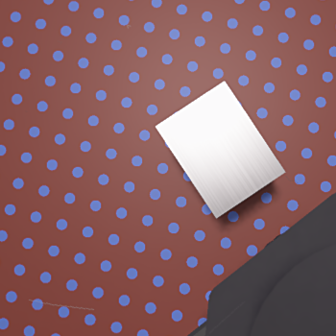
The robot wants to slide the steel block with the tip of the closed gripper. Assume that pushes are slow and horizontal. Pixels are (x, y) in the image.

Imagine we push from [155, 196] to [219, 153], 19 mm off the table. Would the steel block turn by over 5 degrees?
No
